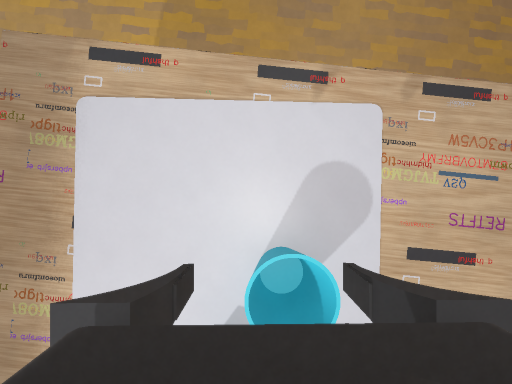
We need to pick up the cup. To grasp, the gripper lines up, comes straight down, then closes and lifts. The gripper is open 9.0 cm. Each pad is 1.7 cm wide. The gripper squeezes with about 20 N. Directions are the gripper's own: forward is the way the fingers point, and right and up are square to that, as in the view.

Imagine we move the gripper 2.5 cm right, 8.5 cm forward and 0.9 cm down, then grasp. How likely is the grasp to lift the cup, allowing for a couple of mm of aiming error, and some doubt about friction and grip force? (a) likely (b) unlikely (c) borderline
b

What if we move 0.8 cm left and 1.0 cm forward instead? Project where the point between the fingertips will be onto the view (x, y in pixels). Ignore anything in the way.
(254, 271)

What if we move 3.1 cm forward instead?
(265, 261)

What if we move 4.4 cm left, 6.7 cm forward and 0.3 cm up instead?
(214, 246)

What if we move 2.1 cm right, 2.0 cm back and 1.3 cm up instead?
(311, 266)

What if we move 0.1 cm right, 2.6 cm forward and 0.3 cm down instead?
(266, 267)

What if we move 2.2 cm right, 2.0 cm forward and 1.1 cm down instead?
(297, 281)

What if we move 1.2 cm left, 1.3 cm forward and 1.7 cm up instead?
(248, 244)

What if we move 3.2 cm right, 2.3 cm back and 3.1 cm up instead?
(334, 231)
